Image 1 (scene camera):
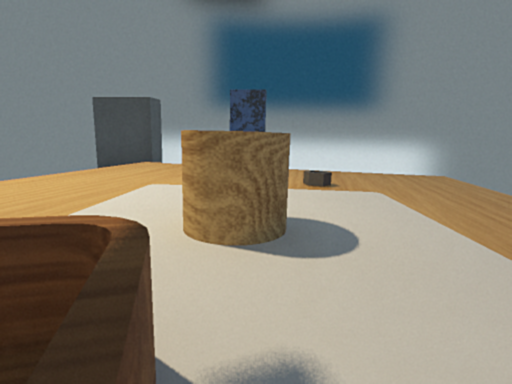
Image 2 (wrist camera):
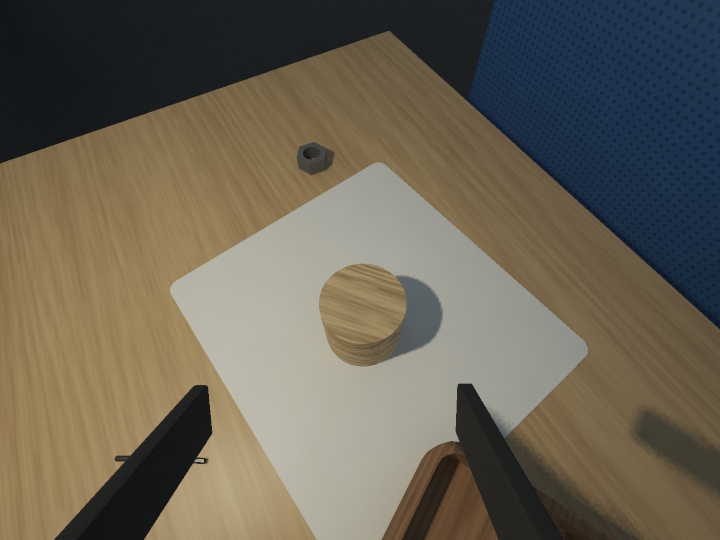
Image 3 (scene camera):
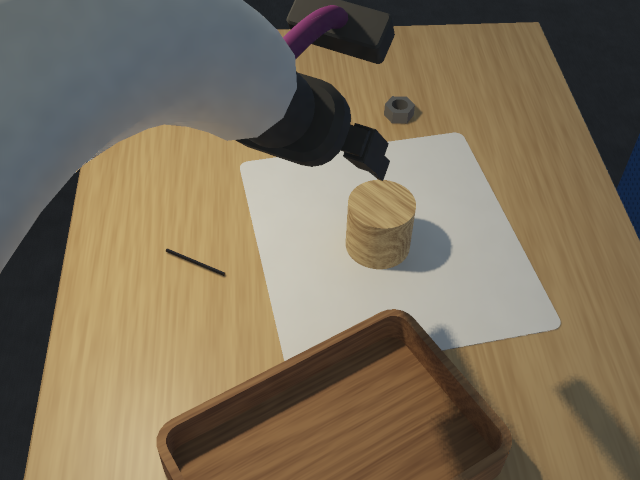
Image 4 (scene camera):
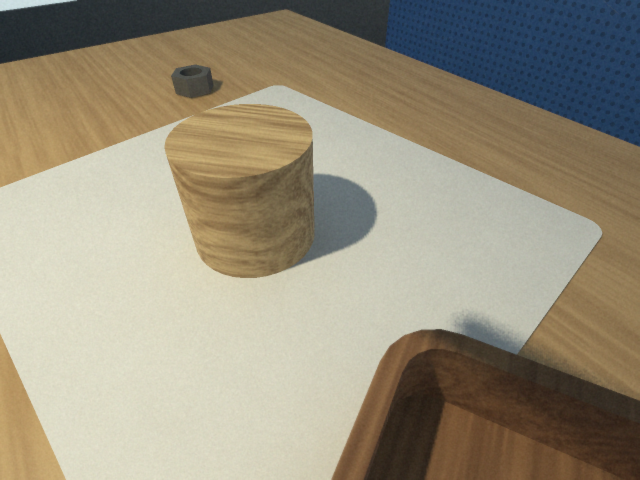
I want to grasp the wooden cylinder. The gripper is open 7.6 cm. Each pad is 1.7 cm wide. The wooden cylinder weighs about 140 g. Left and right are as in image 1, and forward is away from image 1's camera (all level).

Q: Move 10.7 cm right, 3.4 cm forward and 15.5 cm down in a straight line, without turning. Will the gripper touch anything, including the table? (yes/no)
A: yes
